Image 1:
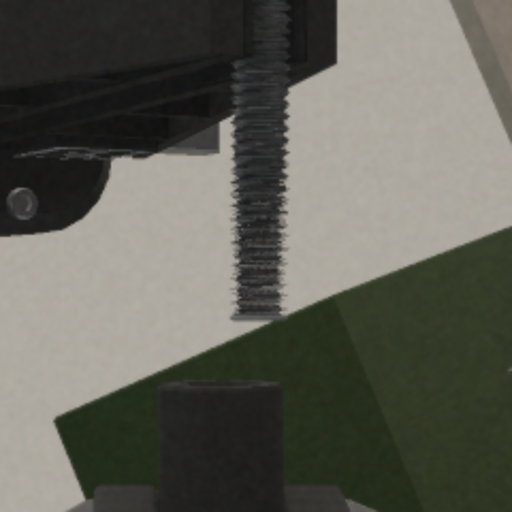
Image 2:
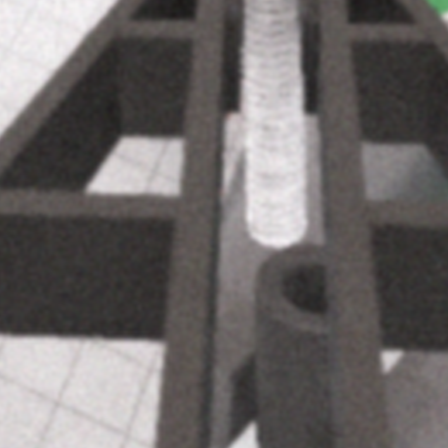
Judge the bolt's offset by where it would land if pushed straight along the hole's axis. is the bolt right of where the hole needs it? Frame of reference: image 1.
yes
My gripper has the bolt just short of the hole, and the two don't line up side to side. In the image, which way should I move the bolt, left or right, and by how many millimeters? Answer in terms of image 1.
Left, 4 mm
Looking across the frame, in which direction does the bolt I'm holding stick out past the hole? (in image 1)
To the right.
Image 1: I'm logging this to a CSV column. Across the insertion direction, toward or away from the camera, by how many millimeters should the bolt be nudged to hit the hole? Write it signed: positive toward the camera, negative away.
1
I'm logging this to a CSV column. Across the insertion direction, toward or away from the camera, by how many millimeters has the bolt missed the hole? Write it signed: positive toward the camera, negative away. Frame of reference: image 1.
-1
